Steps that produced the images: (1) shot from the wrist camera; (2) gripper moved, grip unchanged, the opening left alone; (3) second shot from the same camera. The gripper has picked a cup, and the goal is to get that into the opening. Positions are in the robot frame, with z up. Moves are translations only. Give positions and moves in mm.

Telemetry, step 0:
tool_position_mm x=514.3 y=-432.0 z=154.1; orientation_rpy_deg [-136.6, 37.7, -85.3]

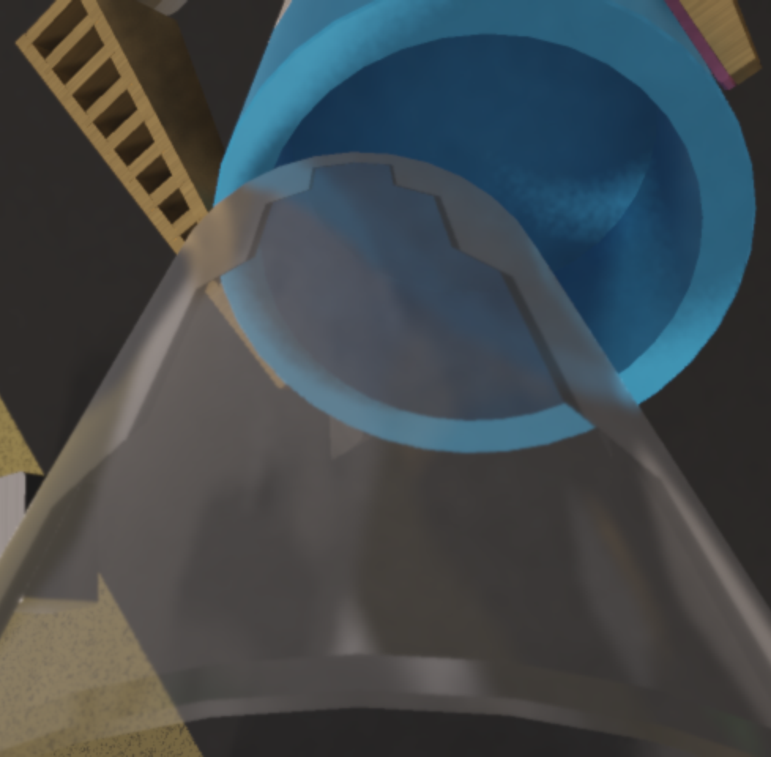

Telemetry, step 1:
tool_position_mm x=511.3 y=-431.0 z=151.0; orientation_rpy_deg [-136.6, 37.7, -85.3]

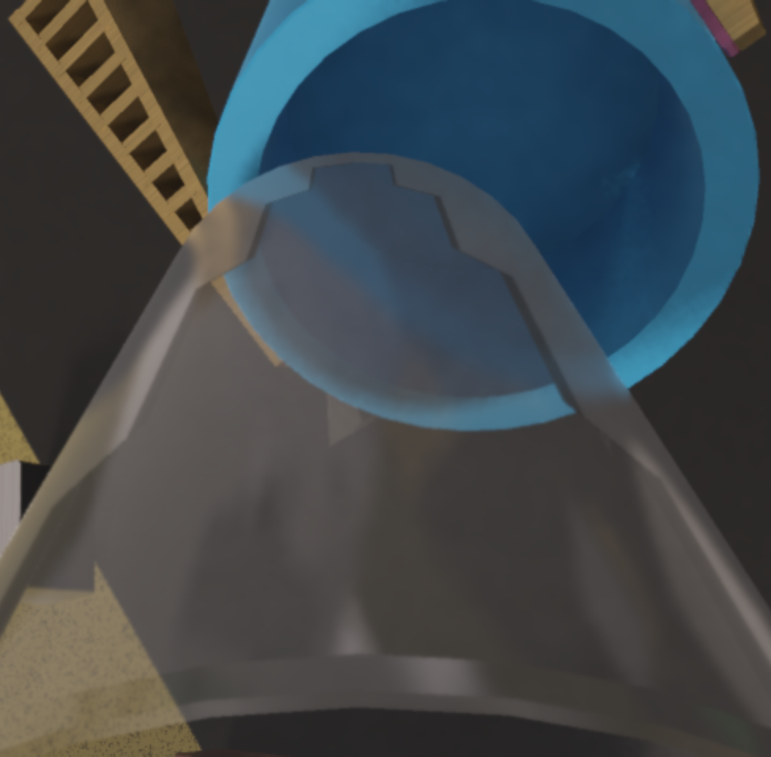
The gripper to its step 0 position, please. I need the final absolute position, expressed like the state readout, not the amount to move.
x=514.3 y=-432.0 z=154.1
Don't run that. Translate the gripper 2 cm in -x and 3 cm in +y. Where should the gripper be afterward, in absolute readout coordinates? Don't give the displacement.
x=491.3 y=-401.0 z=151.0
